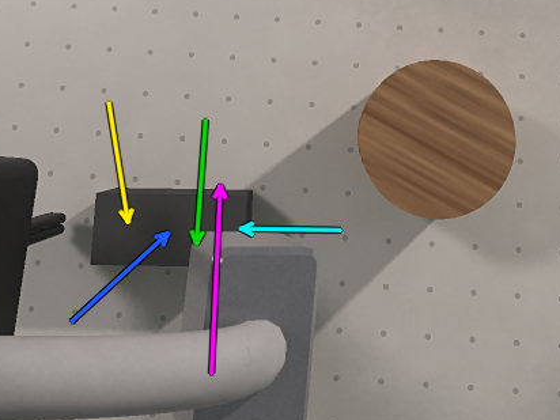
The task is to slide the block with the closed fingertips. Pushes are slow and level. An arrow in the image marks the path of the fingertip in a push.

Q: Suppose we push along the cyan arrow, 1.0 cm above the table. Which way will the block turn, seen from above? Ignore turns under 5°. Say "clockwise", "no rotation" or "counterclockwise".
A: no rotation
